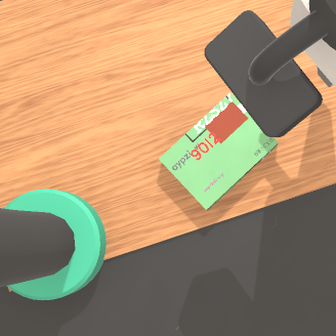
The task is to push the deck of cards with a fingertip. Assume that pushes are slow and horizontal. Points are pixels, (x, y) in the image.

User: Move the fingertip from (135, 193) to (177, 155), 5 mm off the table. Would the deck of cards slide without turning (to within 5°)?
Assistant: No.
